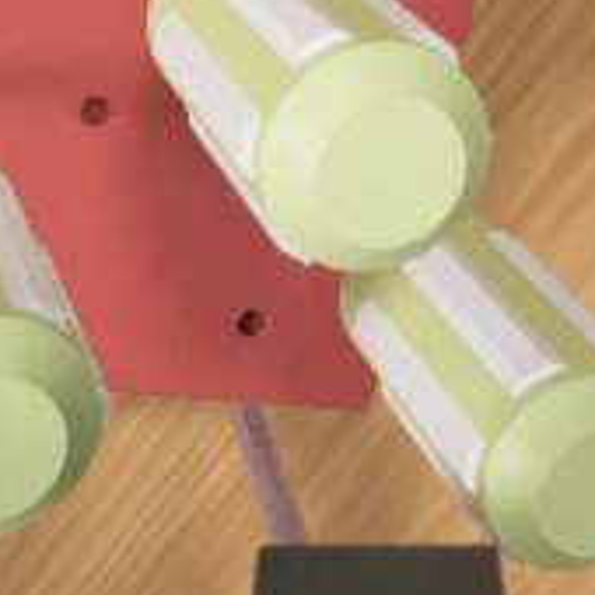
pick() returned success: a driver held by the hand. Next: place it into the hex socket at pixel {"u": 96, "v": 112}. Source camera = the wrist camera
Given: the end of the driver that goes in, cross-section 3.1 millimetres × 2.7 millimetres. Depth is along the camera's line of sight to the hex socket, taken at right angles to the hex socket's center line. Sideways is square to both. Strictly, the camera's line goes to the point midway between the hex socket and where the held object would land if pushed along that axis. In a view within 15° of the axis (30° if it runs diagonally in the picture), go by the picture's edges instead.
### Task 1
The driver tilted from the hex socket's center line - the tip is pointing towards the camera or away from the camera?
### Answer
Away
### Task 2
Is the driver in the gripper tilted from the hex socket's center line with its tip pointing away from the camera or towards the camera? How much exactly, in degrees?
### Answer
6.1° away
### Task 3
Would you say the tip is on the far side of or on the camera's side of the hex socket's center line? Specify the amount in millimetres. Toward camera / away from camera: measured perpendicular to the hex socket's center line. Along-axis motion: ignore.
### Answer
16.4 mm to the far side
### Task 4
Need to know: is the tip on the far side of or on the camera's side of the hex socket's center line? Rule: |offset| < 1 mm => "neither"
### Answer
Far side
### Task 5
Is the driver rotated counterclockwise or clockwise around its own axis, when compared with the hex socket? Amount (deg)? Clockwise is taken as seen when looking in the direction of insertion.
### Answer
Hard to tell from this view: probably between 1.0° clockwise and 30.0° counterclockwise. I'd look again from closer, or from another side.
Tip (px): (247, 416)
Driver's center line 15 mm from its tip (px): (272, 489)
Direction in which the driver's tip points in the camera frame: [-0.20, -0.27, 0.94]
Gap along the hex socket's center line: 43.8 mm
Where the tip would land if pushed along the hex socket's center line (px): (147, 238)
